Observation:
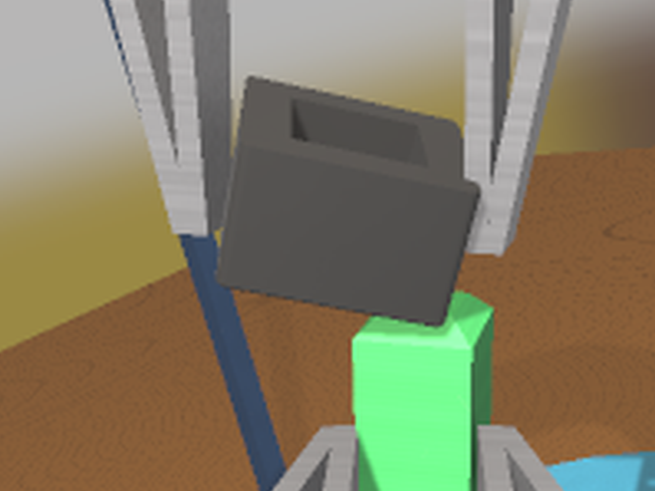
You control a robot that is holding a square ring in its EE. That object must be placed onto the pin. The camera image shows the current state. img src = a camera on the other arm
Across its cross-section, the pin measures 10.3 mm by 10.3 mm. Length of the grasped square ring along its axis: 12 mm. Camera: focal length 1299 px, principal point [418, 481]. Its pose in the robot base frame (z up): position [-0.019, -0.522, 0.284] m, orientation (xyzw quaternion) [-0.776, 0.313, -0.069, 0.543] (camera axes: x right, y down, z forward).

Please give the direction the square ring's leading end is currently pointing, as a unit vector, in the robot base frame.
[-0.30, 0.36, -0.88]

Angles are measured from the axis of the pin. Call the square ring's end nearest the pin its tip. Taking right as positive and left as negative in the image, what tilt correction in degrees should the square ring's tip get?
14°

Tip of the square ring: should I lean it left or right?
Right.

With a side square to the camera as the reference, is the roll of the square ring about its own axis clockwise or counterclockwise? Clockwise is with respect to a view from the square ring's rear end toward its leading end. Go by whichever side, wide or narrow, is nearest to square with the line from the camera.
Counterclockwise

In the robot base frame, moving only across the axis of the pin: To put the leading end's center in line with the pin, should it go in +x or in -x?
+x

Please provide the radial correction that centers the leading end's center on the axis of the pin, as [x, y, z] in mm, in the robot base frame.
[5.7, -5.9, -2.0]

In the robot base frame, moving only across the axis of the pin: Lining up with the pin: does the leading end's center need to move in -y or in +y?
-y

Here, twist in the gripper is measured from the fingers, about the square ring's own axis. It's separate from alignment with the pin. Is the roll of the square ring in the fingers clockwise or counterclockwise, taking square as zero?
Counterclockwise

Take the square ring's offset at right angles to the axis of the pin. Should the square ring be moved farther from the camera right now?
No

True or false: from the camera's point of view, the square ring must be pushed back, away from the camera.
False

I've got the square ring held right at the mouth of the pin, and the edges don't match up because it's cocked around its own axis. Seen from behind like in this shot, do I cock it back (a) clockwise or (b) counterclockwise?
a

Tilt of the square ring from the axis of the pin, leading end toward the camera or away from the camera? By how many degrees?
4° away

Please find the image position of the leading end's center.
[329, 263]

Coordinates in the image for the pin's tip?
[425, 302]

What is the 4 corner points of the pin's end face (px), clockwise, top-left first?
[398, 287], [467, 292], [453, 317], [380, 311]

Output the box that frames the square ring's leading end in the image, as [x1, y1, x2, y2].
[214, 202, 445, 330]

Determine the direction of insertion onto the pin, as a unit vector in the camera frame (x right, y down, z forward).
[0.01, 0.89, 0.46]

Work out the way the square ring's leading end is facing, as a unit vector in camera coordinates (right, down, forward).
[-0.24, 0.83, 0.50]

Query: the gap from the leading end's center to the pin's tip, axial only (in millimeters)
3.1

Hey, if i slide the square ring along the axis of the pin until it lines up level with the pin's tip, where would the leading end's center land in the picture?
[330, 296]

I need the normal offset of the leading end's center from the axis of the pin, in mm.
8.4
